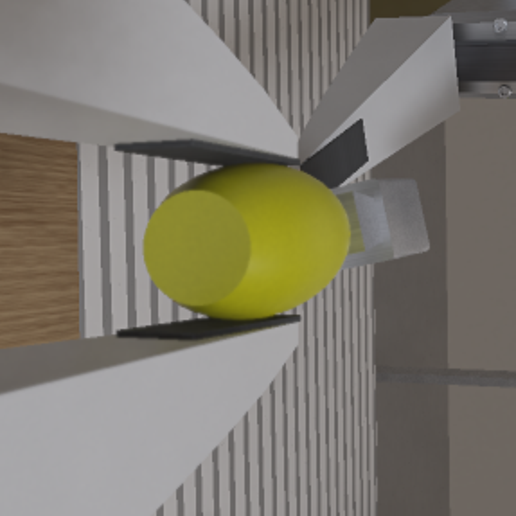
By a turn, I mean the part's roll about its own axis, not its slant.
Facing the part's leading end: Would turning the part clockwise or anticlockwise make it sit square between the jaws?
Anticlockwise
